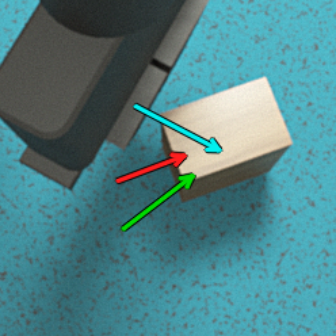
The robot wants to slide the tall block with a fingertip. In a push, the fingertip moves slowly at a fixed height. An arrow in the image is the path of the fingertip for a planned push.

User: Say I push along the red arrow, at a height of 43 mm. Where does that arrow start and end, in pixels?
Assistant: From (117, 180) to (183, 155)

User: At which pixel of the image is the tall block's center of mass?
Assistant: (220, 145)

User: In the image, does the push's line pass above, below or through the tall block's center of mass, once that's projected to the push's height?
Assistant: Through it

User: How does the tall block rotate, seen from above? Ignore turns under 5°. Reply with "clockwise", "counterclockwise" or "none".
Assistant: none
